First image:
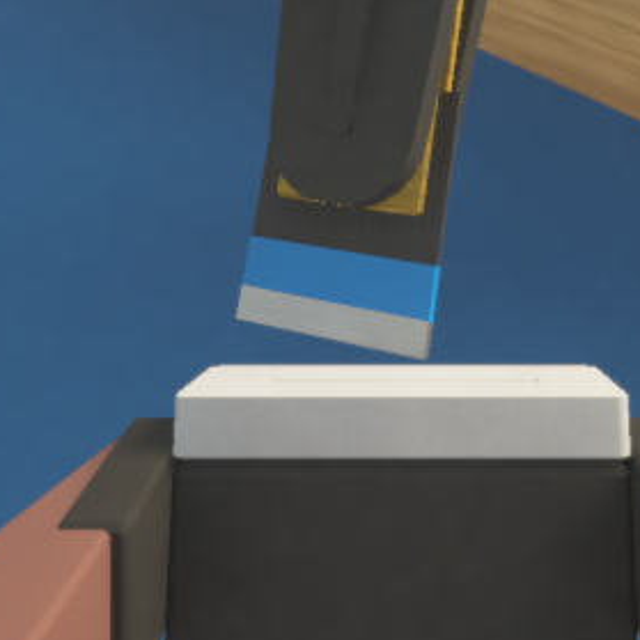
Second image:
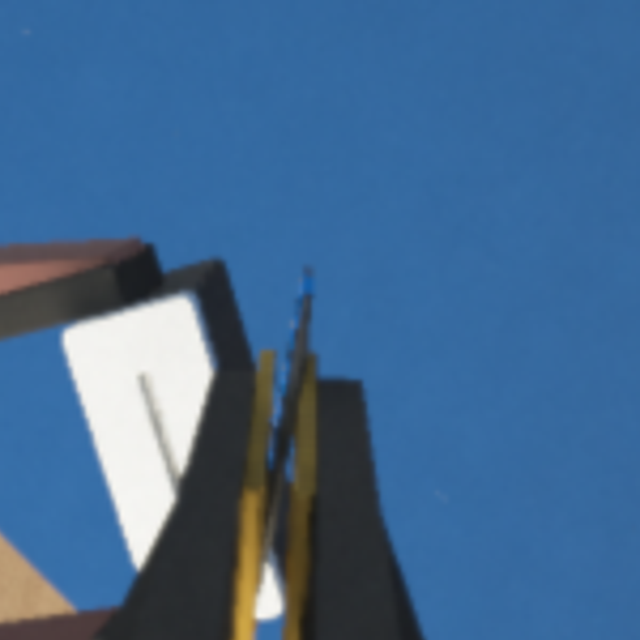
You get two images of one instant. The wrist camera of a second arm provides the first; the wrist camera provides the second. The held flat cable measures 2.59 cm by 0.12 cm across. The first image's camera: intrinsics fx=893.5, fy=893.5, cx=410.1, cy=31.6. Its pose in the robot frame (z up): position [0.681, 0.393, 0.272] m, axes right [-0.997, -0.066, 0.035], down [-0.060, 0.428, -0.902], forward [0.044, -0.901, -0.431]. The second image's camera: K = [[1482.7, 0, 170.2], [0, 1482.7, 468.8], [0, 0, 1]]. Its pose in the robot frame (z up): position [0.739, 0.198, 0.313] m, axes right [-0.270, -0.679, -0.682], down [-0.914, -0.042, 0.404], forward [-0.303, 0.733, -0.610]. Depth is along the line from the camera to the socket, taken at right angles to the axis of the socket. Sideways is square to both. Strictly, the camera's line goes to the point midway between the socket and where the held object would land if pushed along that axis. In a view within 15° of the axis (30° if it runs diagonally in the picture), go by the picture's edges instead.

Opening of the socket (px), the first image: [402, 380]
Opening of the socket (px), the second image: [173, 475]

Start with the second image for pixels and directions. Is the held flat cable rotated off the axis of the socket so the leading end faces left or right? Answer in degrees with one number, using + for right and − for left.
-6

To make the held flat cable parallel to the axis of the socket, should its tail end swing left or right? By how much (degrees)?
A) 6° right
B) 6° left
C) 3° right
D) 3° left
B

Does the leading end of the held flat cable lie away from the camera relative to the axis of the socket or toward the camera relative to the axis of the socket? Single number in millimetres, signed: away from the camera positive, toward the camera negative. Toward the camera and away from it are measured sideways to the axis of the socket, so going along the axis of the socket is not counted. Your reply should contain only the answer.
-17.9
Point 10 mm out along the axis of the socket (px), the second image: [160, 500]
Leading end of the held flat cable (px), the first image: [327, 337]
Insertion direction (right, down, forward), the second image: [0.16, -0.29, 0.94]

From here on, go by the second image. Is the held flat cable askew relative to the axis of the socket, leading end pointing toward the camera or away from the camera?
Toward
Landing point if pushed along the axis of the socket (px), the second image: [289, 369]
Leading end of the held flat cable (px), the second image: [288, 372]
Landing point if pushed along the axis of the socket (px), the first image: [326, 352]

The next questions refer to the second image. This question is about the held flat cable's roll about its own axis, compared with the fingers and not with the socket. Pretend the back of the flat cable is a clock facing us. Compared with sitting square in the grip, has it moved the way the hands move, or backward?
It has moved the way the hands move, 7°.

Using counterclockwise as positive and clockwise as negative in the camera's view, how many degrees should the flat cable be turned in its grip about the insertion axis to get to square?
+7°
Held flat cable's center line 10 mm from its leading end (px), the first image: [340, 250]
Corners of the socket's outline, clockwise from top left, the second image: [135, 374], [148, 370], [211, 573], [198, 575]
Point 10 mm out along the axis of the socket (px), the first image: [402, 274]

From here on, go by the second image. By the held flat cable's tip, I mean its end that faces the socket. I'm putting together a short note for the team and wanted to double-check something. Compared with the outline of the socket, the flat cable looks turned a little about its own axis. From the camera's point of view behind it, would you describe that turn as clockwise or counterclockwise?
Clockwise

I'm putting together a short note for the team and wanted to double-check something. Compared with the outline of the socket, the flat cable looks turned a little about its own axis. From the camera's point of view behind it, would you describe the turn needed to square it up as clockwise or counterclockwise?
Counterclockwise

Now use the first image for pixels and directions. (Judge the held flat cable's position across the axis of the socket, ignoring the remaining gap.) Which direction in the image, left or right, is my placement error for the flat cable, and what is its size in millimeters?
Left, 8.1 mm
